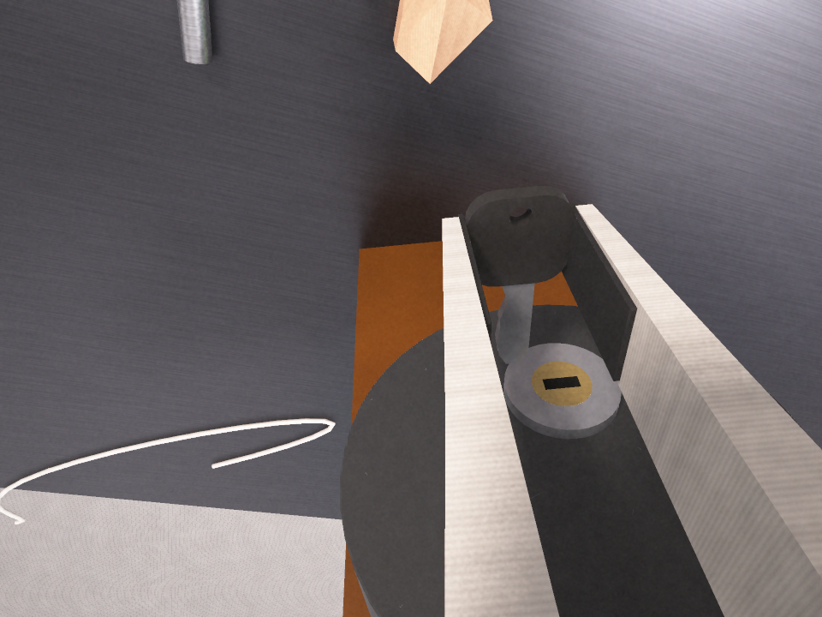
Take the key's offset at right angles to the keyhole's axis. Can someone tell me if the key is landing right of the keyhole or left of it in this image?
It's landing left of it.
